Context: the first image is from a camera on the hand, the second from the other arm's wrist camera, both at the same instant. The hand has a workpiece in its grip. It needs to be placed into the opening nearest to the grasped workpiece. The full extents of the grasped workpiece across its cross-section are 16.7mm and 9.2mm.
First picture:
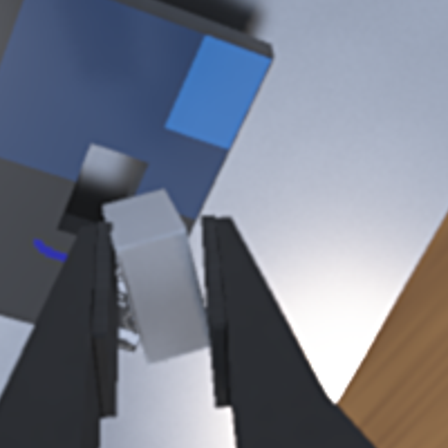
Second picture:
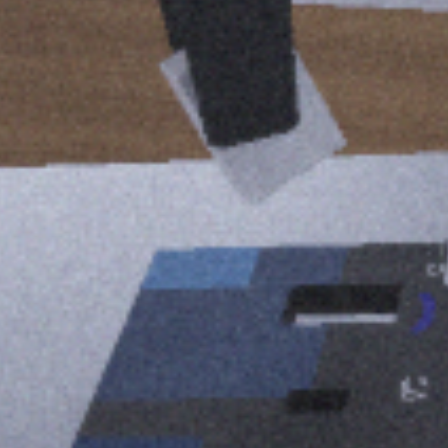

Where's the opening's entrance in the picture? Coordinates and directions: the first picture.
(102, 196)
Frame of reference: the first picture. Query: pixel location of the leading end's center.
(147, 249)
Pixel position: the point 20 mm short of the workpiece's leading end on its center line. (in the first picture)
(163, 291)
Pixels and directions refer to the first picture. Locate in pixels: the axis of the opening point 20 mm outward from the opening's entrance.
(98, 265)
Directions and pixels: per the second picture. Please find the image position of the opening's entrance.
(341, 303)
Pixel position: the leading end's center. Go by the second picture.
(289, 167)
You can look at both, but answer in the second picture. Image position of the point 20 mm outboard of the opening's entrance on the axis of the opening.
(323, 193)
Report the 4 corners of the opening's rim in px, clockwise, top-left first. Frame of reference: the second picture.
(291, 285), (402, 283), (394, 322), (279, 324)
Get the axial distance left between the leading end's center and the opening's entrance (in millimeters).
21.2 mm
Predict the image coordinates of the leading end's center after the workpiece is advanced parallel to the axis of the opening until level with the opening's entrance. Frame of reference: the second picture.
(309, 283)
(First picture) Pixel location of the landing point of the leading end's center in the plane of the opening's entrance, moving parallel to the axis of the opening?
(146, 178)
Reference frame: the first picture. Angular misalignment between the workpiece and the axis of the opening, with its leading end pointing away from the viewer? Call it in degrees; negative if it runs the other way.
18
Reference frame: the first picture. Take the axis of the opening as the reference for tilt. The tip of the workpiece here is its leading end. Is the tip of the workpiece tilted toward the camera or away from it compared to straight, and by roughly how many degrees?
Away from the camera, 18°
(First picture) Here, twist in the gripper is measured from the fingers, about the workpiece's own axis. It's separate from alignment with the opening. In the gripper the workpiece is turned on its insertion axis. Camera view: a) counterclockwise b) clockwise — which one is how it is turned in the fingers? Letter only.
a
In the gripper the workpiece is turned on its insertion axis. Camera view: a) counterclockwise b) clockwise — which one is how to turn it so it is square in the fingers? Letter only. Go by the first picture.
b
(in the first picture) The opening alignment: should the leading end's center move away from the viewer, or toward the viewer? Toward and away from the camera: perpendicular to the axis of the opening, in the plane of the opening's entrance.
Away
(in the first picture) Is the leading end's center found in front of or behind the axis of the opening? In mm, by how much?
In front, 3.7 mm
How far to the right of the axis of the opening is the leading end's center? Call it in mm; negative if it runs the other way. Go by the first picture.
7.2
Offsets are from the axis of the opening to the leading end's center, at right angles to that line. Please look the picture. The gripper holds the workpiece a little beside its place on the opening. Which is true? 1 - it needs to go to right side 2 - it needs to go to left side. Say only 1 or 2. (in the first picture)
2
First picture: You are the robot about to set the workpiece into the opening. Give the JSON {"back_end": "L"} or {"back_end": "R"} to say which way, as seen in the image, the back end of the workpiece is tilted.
{"back_end": "R"}
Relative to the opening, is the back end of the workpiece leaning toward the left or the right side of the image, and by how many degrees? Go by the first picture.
Toward the right side, 5 degrees
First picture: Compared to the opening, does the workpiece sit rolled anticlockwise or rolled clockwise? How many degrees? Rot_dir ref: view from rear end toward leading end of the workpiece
Anticlockwise, 34°
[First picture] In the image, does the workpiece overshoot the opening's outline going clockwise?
No.
